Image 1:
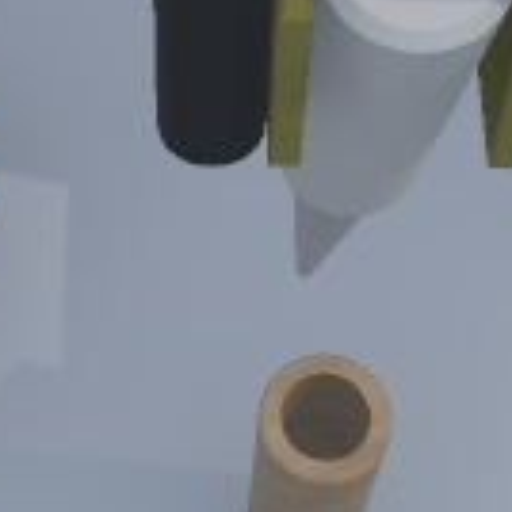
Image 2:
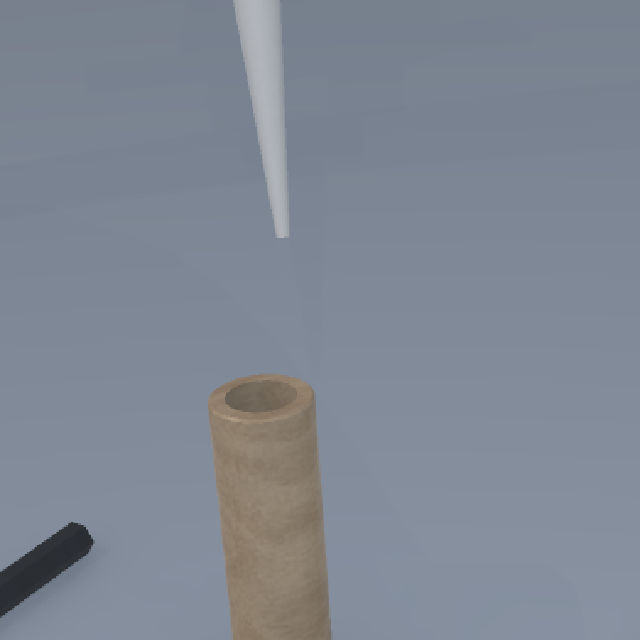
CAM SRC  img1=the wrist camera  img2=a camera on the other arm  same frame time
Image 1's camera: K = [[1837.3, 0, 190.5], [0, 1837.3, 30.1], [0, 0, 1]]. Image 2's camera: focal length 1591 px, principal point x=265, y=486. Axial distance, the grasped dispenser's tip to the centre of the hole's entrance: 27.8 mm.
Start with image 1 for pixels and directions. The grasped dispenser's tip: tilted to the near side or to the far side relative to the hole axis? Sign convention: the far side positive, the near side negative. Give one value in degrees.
11
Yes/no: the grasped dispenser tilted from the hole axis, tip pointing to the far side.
Yes
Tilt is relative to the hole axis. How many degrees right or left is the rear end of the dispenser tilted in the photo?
3° right.
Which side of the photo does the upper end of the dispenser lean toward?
The right.
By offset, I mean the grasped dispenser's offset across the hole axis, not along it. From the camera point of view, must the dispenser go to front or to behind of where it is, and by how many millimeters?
To front, 7 mm
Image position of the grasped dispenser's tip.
x=304, y=269
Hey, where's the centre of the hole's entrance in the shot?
x=325, y=416
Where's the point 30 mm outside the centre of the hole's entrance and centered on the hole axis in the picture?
x=344, y=331
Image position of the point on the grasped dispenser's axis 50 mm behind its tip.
x=343, y=160
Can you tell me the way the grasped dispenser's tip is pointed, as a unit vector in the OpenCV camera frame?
[-0.01, 0.31, 0.95]
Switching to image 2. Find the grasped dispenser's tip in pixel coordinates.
x=283, y=236
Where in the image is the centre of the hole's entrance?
x=260, y=396
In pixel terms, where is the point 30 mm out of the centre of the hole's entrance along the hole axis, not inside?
x=244, y=206
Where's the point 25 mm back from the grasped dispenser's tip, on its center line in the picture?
x=262, y=51
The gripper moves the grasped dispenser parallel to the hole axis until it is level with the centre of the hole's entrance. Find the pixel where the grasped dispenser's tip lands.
x=296, y=415
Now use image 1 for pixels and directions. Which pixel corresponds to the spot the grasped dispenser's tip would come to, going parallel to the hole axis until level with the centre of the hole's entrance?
x=291, y=353
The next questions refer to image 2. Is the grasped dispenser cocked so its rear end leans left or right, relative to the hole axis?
Left
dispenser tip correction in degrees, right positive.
-2
